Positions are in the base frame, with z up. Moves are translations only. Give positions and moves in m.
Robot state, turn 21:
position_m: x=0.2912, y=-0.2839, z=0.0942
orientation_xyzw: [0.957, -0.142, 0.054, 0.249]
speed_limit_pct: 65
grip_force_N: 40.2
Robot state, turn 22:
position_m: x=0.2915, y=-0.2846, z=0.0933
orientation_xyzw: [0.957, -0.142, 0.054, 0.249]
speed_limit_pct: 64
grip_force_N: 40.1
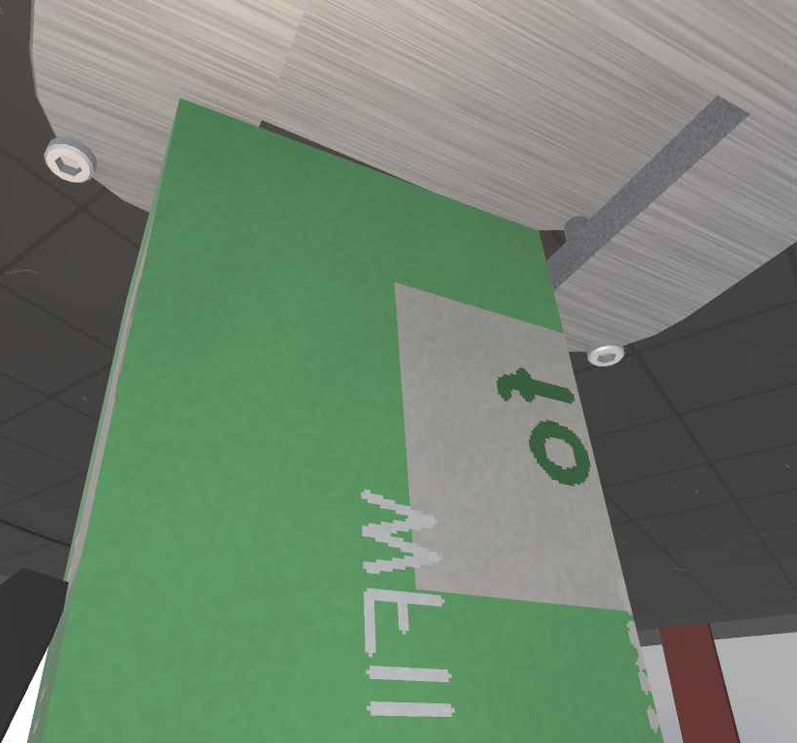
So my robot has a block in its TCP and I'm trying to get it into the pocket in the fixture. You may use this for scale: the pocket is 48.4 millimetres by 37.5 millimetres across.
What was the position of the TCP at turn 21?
x=0.2912, y=-0.2839, z=0.0942
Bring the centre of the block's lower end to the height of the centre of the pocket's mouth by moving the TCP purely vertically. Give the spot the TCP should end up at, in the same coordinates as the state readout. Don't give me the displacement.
x=0.2915, y=-0.2846, z=0.0886
